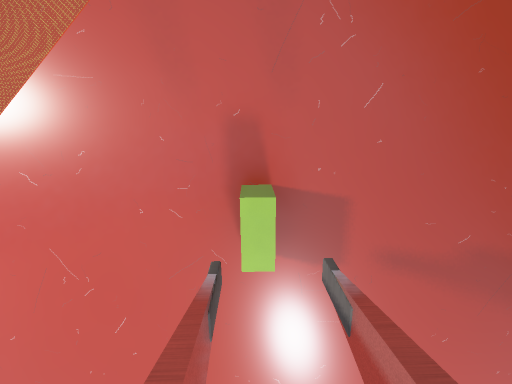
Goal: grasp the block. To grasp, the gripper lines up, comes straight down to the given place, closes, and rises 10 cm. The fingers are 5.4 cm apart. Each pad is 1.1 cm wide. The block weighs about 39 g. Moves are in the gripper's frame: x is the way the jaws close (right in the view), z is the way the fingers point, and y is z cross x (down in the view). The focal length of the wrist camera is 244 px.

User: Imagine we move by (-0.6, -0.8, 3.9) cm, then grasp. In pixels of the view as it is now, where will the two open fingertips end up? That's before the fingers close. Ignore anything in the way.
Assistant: (219, 229) and (298, 227)

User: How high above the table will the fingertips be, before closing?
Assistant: 3.0 cm

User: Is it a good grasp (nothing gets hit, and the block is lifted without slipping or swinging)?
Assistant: Yes.
